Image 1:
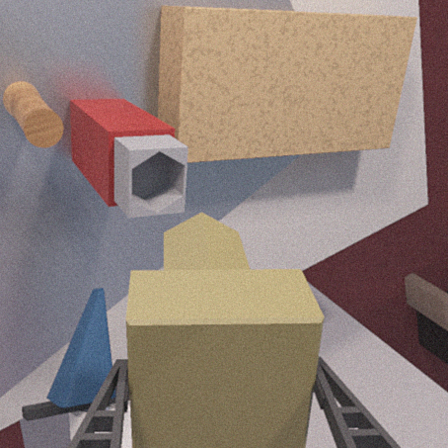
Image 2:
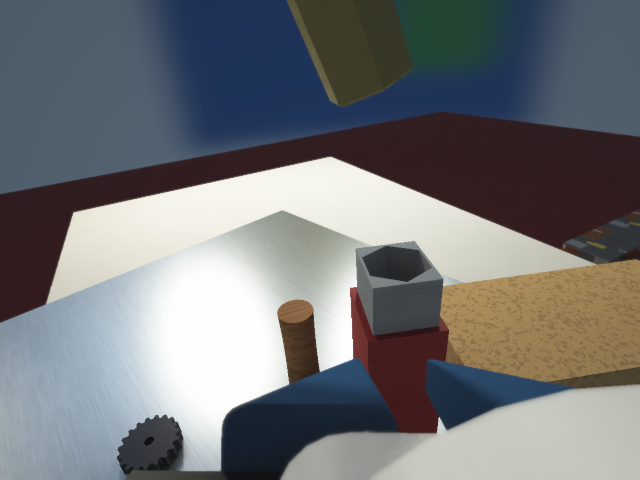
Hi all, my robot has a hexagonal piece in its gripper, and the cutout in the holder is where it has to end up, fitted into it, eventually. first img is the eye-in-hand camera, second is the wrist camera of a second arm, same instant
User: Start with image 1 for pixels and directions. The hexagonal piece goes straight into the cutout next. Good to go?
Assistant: No. Tilt the hexagonal piece's back end 21° right, pivoting on its leading end. Twist it 3° clockwise, as seen from its back end. Move the hexagonal piece 12.3 mm right and 0.9 mm up in the image. Then push it straight in.
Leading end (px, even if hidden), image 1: [200, 250]
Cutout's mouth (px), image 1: [158, 182]
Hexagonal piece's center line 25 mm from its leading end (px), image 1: [205, 281]
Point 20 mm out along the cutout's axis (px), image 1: [172, 194]
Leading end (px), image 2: [370, 87]
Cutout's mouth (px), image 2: [395, 262]
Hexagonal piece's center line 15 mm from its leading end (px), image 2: [355, 47]
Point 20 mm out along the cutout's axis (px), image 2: [396, 225]
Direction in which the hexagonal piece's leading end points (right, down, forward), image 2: [0.43, 0.77, 0.48]
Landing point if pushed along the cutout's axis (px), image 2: [372, 267]
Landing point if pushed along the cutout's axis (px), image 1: [136, 187]

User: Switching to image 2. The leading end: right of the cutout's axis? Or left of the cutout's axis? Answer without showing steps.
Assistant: Left

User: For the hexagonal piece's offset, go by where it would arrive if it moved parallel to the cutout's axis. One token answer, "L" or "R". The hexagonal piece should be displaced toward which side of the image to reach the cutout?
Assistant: R

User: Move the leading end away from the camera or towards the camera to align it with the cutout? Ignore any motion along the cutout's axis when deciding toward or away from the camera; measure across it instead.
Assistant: Away

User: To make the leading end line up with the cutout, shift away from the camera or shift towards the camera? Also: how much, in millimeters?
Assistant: 4.8 mm away
